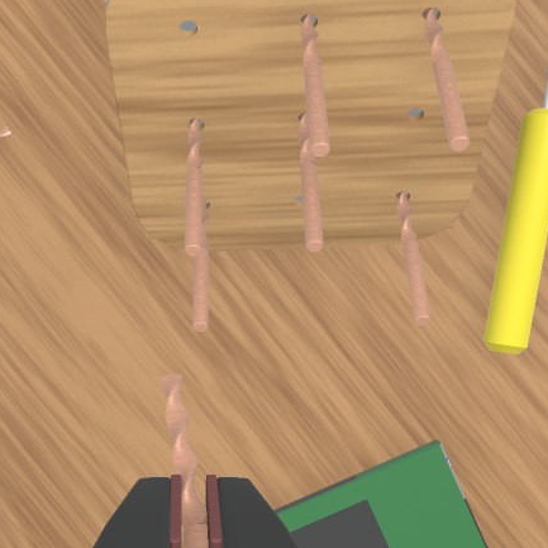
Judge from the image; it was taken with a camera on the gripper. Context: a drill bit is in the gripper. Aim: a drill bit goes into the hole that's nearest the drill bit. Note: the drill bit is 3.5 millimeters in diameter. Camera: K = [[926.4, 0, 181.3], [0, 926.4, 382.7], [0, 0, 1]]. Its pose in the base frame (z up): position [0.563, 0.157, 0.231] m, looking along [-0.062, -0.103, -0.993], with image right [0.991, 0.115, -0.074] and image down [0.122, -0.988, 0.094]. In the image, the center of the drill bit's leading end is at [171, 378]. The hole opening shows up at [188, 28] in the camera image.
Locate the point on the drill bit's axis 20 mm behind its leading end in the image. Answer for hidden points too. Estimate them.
[187, 478]
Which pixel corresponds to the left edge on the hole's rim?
[179, 28]
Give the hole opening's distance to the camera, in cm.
20.3 cm
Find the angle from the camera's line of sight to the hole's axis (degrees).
33
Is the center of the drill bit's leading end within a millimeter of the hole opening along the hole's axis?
No
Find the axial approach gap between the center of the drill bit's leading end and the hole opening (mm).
88.7
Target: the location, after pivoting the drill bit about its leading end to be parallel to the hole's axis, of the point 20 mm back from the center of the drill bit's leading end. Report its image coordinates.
[166, 496]
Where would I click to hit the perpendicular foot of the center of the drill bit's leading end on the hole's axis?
[175, 379]
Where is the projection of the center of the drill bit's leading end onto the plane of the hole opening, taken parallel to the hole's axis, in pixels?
[185, 27]
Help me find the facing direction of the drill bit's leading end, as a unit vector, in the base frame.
[-0.24, 0.58, -0.78]
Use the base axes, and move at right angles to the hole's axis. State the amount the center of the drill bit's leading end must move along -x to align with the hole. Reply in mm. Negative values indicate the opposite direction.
-0.7
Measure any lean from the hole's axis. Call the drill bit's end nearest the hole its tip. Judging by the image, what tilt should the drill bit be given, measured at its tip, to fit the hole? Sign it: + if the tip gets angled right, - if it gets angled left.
8°
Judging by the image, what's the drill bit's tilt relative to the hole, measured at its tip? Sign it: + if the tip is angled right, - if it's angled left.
-8°
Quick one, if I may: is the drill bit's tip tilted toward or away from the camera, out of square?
Away
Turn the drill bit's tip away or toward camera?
toward
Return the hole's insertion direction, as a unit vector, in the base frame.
[-0.11, 0.75, -0.66]
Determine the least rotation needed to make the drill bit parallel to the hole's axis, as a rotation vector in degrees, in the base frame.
[12, -4, -7]
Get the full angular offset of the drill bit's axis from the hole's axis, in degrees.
14
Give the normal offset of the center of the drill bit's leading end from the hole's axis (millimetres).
0.7
